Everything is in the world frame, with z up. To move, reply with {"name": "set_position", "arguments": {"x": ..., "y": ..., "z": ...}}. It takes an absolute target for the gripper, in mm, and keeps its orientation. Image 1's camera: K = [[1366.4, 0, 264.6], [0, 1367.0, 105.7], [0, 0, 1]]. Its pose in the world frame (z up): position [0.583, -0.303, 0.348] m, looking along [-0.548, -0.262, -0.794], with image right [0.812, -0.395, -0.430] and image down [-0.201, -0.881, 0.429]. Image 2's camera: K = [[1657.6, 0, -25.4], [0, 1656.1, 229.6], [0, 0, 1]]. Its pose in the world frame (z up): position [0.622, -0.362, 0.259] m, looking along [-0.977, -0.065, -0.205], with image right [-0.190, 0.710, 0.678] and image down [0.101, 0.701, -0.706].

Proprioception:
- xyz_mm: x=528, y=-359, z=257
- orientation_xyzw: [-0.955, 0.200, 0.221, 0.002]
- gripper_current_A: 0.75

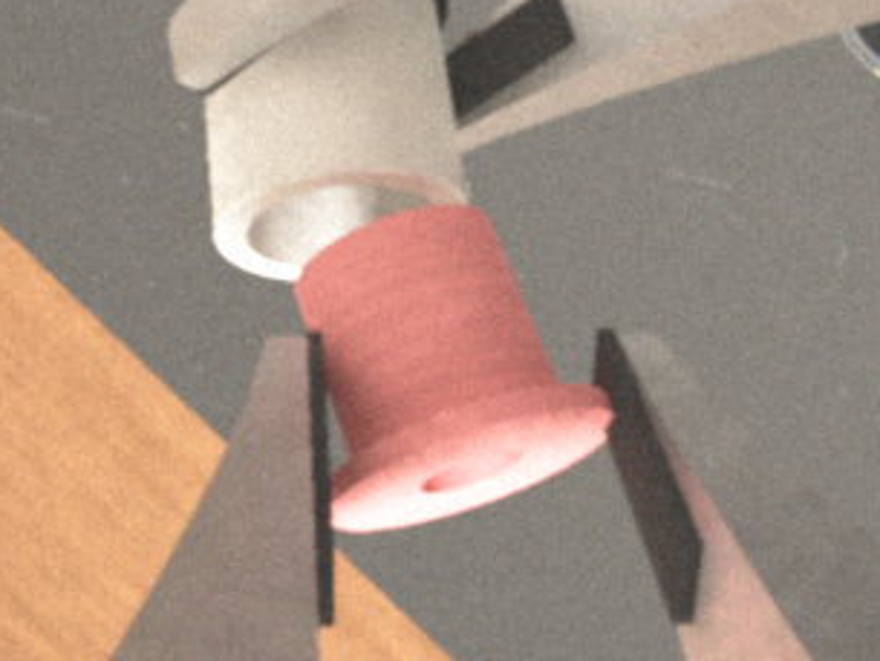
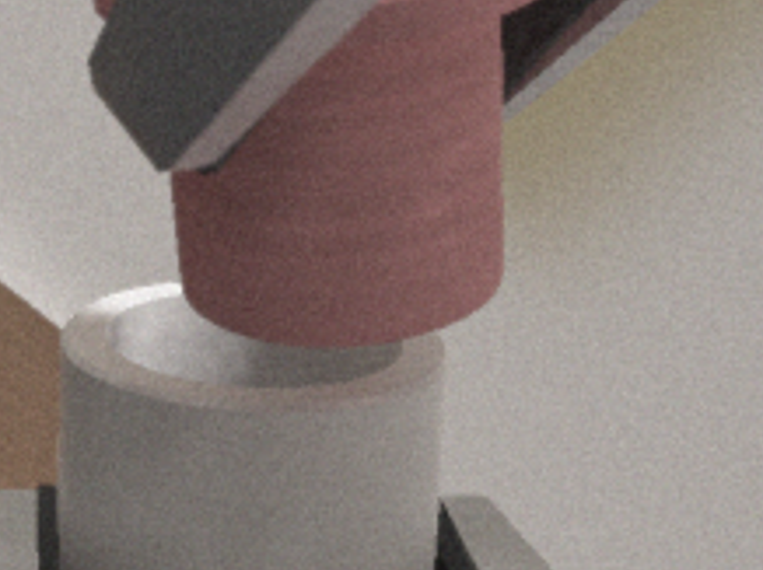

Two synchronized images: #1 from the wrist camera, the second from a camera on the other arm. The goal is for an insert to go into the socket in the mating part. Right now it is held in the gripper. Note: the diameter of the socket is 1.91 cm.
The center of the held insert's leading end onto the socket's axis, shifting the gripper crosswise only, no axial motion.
{"name": "set_position", "arguments": {"x": 520, "y": -364, "z": 255}}
